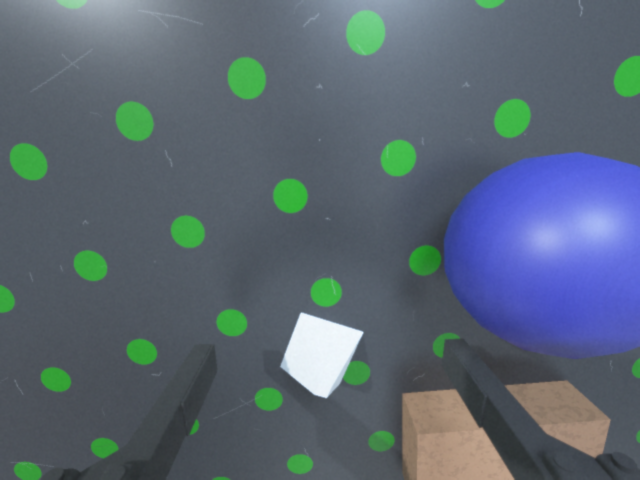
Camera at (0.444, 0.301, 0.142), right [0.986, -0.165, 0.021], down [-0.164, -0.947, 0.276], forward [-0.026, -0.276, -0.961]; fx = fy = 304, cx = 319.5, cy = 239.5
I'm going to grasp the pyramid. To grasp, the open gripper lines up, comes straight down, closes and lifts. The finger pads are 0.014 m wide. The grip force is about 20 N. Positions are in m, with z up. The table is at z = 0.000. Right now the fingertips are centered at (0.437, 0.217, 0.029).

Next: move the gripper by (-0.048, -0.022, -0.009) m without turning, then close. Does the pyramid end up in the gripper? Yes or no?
No

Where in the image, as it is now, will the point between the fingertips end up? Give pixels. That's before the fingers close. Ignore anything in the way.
(238, 397)

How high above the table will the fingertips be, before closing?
0.020 m

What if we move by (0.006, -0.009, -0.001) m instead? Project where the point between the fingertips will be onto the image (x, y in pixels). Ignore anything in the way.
(347, 368)
